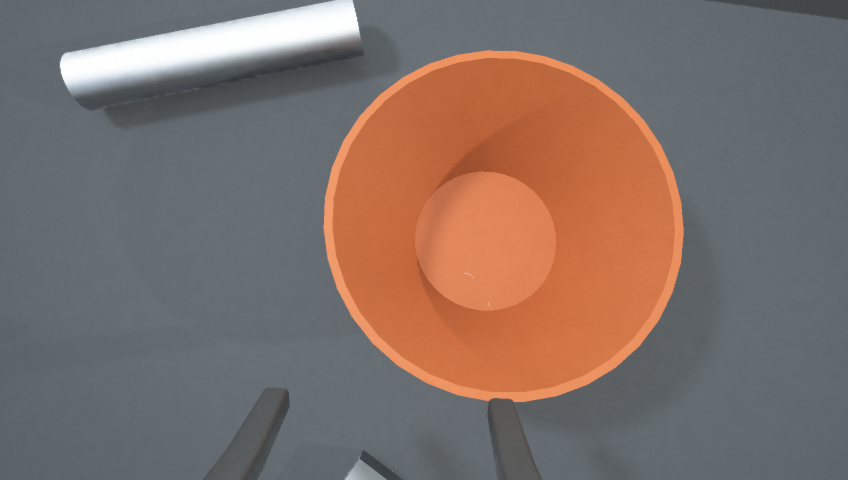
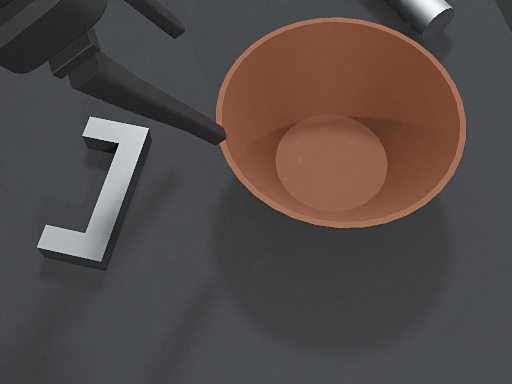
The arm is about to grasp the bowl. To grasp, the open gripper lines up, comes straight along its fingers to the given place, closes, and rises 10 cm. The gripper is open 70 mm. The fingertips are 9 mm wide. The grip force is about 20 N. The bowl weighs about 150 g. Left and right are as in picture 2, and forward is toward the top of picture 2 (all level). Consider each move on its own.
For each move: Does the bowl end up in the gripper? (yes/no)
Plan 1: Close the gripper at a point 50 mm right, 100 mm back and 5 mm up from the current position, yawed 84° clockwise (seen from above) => no
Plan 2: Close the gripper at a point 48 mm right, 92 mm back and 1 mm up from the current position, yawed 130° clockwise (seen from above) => no
